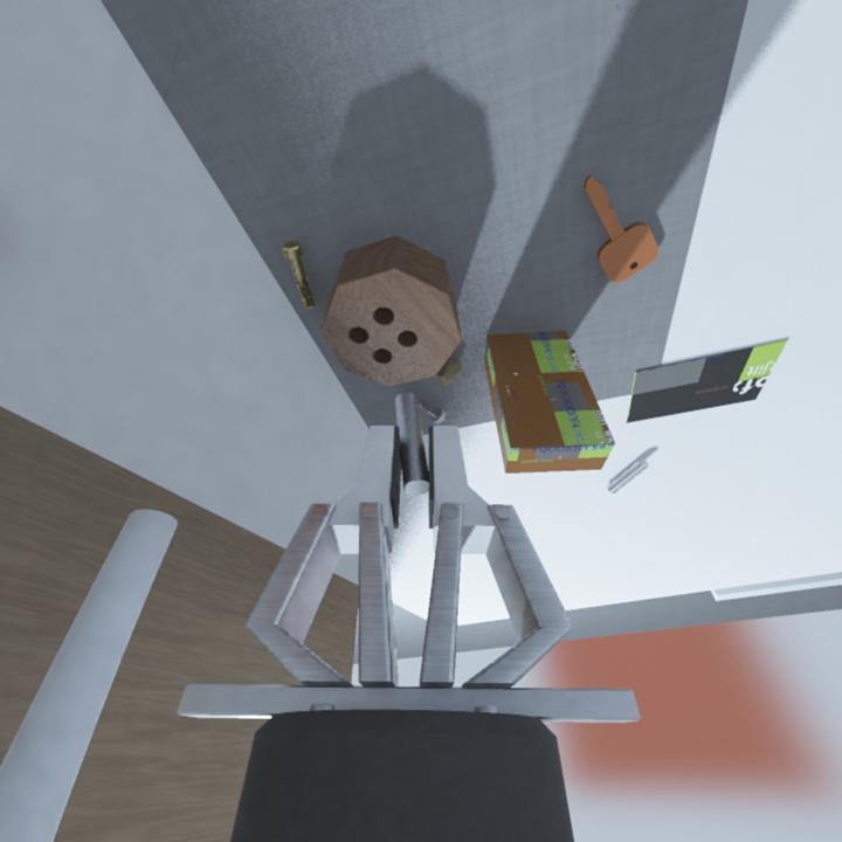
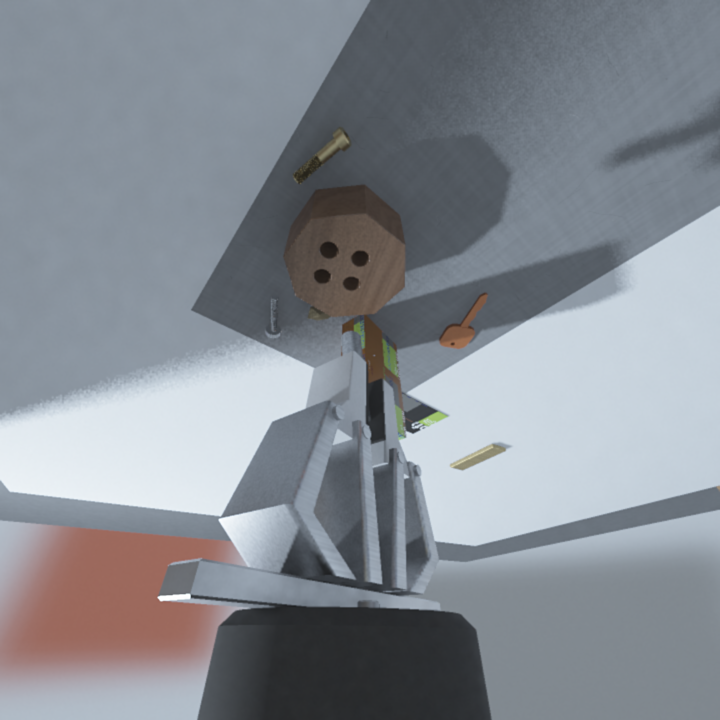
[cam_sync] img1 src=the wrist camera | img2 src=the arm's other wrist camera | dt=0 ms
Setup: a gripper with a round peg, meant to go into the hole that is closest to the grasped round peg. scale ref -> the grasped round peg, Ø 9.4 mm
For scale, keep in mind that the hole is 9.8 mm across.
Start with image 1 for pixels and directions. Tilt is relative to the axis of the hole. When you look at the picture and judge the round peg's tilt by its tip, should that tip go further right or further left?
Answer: The tip should go further right.

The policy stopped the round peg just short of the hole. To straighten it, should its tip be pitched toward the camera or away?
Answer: Its tip should be pitched toward the camera.

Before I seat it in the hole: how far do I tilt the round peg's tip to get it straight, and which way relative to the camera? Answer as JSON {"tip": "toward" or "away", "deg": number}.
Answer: {"tip": "toward", "deg": 2}

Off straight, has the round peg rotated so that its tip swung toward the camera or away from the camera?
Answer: Away from the camera
